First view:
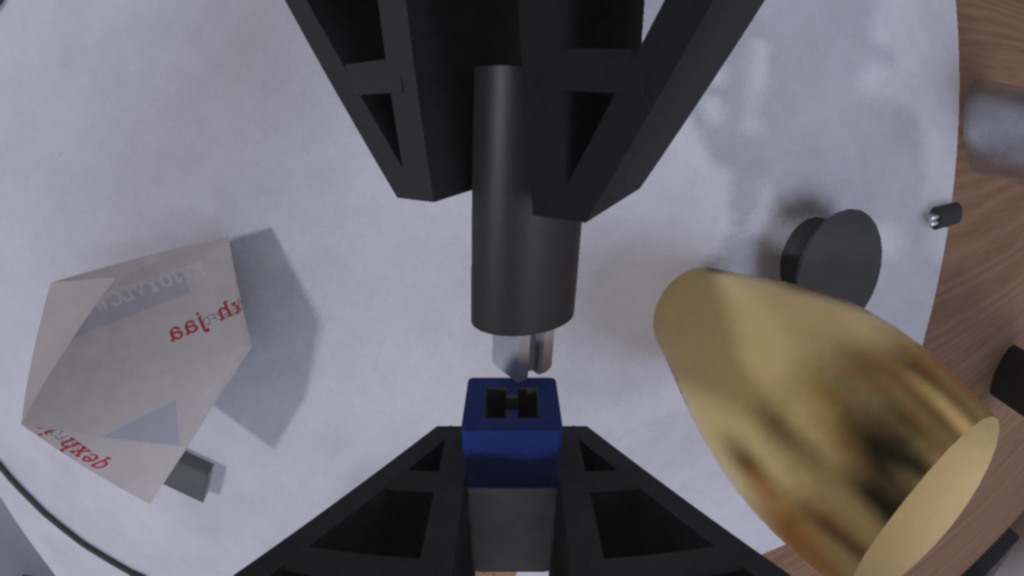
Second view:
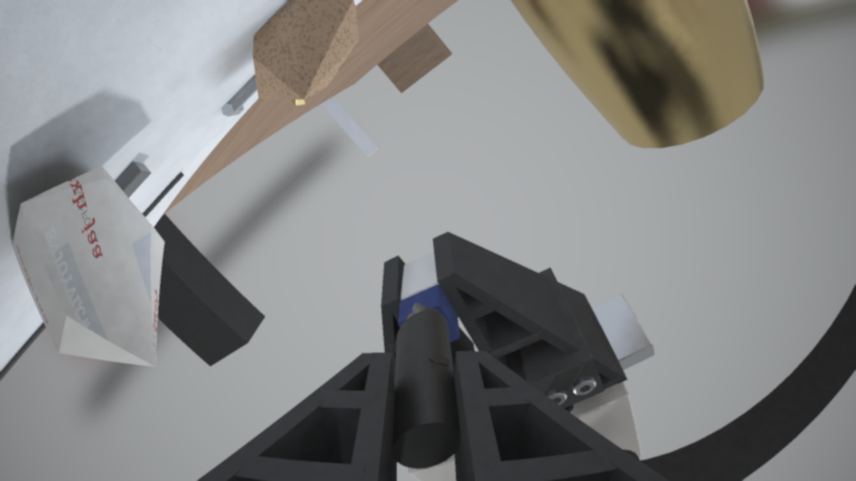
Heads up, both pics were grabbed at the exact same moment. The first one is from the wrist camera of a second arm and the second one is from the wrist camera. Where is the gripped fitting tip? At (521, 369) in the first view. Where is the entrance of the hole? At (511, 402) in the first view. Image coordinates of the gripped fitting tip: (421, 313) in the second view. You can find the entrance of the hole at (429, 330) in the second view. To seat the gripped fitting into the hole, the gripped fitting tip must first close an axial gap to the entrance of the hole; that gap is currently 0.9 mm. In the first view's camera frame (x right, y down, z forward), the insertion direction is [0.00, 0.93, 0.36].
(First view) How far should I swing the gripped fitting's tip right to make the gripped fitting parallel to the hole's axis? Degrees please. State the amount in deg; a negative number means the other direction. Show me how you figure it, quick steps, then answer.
Tip at (521, 369)
20 mm back along its center line: (529, 190)
If it were straight, that would be at (522, 189)
The difference has a component of 7.0 px right
At about 10.31 px/mm, that's 7.0 / 10.31 = 0.7 mm
Its rear end leans asin(0.7 / 20) = 2° that way, so its tip points left
Answer: 2

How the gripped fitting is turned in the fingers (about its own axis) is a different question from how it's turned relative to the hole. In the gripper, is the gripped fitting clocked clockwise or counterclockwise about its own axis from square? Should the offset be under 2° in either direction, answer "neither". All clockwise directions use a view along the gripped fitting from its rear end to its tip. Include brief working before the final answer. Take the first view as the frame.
Across its tip, its midline runs from (506, 374) to (535, 364)
Square in the fingers, that would run from (512, 377) to (529, 361)
So it's rolled about 25° clockwise
Answer: Clockwise

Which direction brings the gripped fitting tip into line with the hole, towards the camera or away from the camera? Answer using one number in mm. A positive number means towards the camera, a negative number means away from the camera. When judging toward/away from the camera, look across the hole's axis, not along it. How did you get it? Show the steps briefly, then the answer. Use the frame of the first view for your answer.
The first view: tip at (521, 369), hole at (511, 402)
The second view: tip at (421, 313), hole at (429, 330)
Let g be the gap along the axis, d the offset away from the first view's camera, and s the offset to the right in the first view
s ≈ 1.0 mm
In the first view it looks 3.7 mm out along the axis: 0.82 g + 0.57 d - 0.01 s = 3.7
In the second view it looks -3.4 mm out along the axis: 0.64 g - 0.68 d - 0.36 s = -3.4
Solving: g = 0.9 mm, d = 5.3 mm
Answer: 5.3

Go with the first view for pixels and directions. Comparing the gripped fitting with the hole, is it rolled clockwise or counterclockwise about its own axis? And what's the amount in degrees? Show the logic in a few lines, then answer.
Across its tip, its midline runs from (506, 374) to (535, 364)
Matched to the hole, that would run from (503, 368) to (539, 369)
So it's rolled about 37° counterclockwise
Answer: Counterclockwise, 37°
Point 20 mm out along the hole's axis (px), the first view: (511, 209)
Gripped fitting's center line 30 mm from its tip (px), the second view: (425, 438)
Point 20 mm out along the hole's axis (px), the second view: (429, 404)
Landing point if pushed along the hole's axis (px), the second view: (421, 311)
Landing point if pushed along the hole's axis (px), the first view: (521, 376)

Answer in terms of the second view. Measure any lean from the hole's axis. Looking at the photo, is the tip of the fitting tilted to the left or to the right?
To the left.

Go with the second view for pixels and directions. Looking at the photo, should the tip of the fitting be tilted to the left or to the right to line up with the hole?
To the right.
